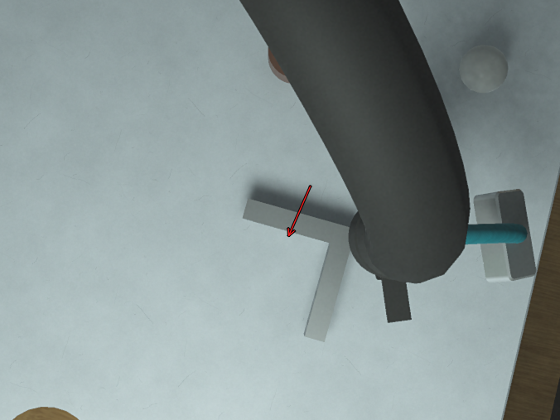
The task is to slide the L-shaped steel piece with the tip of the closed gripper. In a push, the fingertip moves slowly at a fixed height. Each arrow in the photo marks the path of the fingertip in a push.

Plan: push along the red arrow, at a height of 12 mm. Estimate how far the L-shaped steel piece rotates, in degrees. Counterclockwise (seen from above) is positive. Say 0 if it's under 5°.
21

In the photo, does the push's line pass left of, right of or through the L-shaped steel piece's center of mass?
Left of it

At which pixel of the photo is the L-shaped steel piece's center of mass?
(311, 255)

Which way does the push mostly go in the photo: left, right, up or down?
down
